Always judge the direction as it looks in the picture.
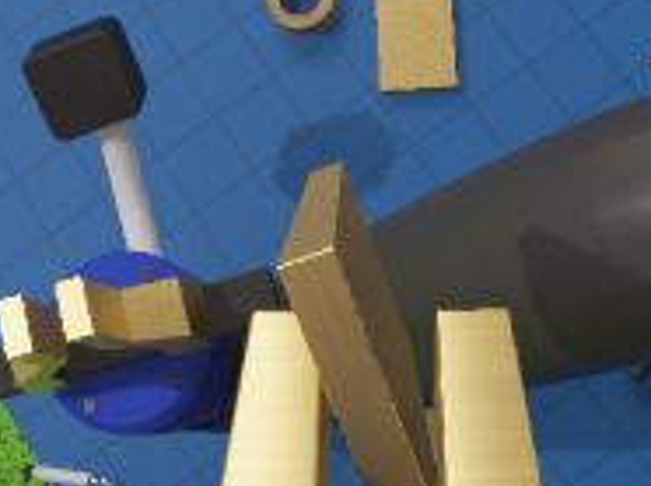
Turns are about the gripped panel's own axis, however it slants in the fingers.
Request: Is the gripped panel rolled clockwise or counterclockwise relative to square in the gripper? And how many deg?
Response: Counterclockwise, 19°
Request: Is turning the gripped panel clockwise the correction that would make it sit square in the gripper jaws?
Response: Yes
